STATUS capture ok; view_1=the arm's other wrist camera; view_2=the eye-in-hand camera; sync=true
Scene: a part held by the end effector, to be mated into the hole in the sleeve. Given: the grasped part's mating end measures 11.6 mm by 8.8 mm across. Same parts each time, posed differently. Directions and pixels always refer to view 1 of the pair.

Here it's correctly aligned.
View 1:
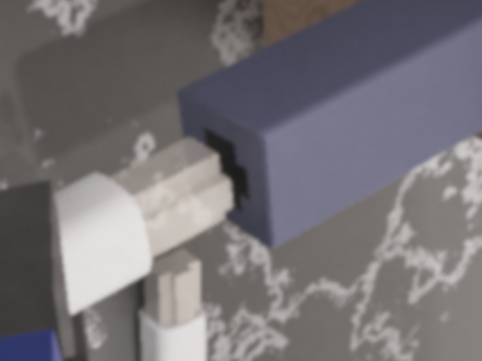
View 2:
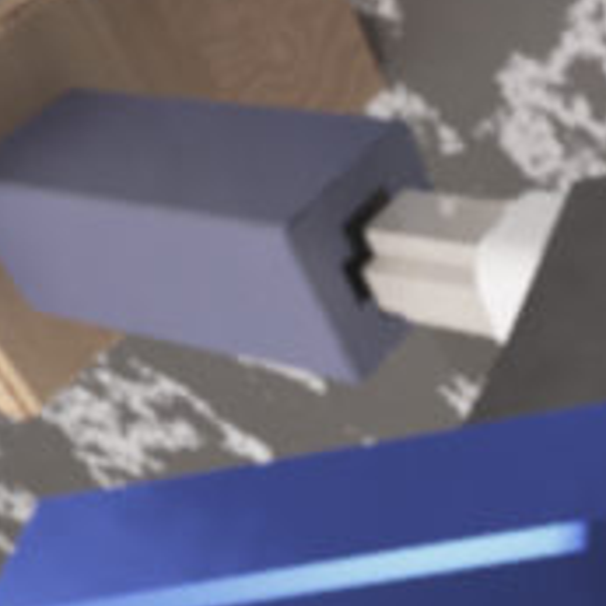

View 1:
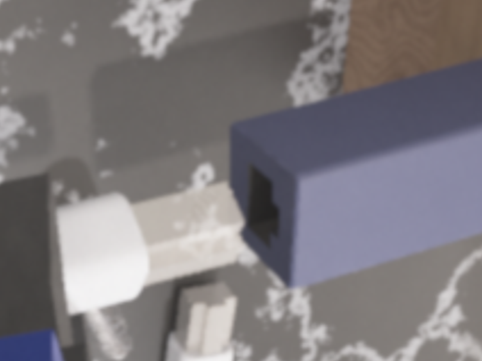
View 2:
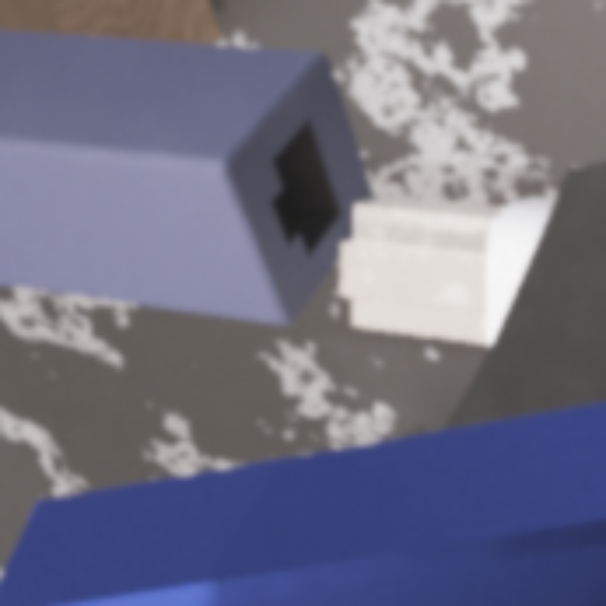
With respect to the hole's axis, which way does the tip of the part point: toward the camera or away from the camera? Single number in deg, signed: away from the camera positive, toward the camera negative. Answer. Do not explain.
-0.5
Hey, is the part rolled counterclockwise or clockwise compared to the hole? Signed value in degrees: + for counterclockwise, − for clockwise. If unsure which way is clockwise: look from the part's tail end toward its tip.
-31.1
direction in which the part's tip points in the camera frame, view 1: [0.96, -0.23, 0.17]

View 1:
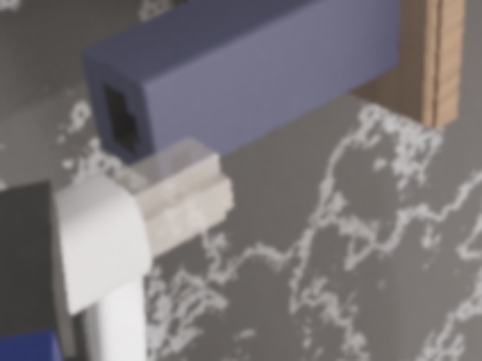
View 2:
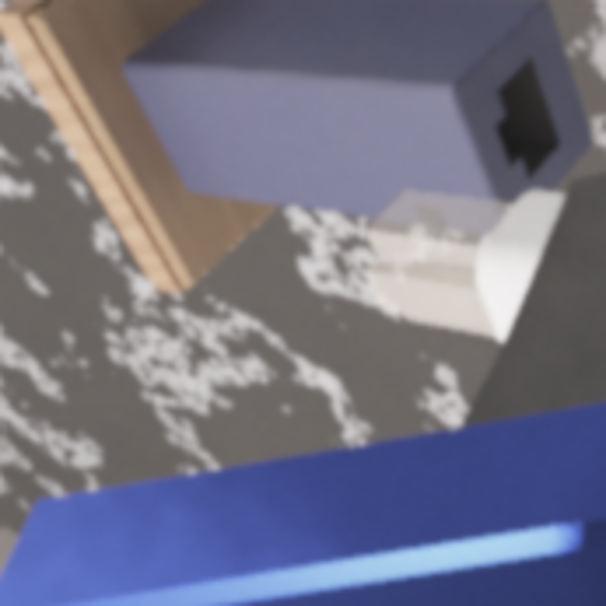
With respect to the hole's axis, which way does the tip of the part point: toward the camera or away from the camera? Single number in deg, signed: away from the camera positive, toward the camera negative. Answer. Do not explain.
0.0
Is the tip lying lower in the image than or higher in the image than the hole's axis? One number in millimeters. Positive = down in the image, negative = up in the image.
14.5
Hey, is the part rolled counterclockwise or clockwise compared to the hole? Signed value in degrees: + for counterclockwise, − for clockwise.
0.0
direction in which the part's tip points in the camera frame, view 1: [0.86, -0.44, 0.25]

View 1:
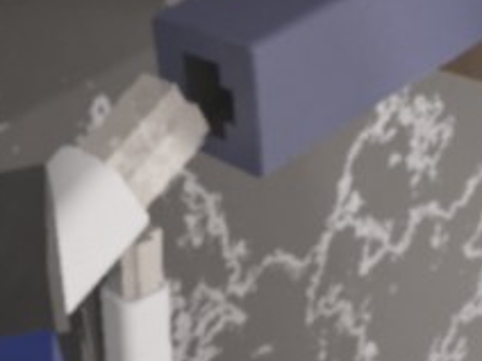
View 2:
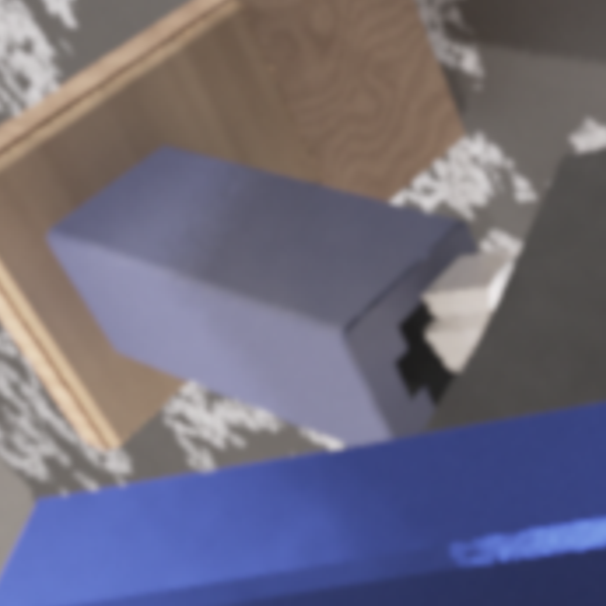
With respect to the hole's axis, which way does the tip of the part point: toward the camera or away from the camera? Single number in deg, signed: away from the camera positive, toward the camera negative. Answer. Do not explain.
-11.5
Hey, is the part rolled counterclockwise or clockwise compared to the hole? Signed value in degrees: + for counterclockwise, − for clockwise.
0.0
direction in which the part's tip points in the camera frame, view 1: [0.66, -0.74, 0.13]

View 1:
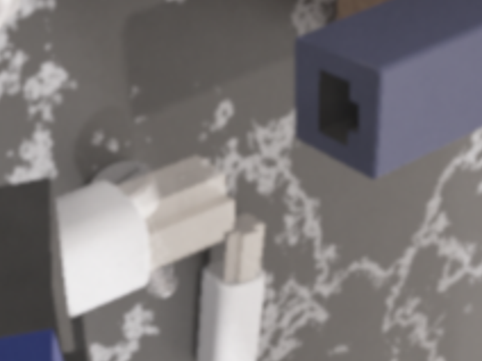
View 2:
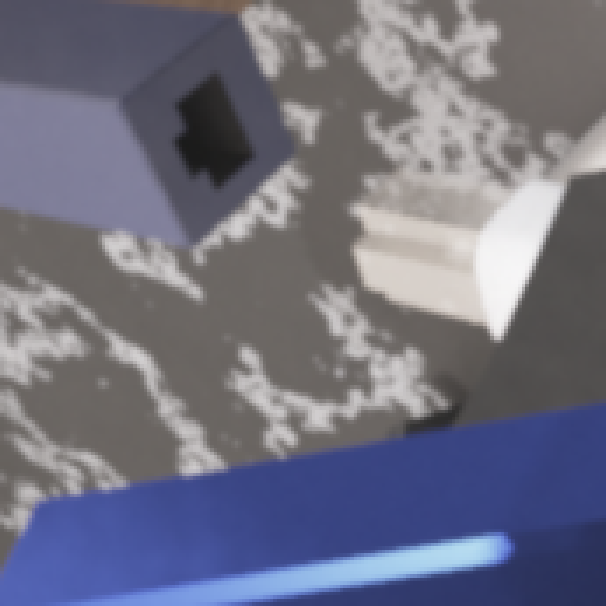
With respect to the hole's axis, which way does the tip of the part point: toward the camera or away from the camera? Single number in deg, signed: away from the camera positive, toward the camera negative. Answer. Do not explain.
1.1
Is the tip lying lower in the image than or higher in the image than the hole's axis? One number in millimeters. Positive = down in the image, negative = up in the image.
5.1
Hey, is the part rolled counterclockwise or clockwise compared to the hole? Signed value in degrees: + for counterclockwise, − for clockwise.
-2.7
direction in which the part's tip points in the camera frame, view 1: [0.89, -0.35, 0.30]
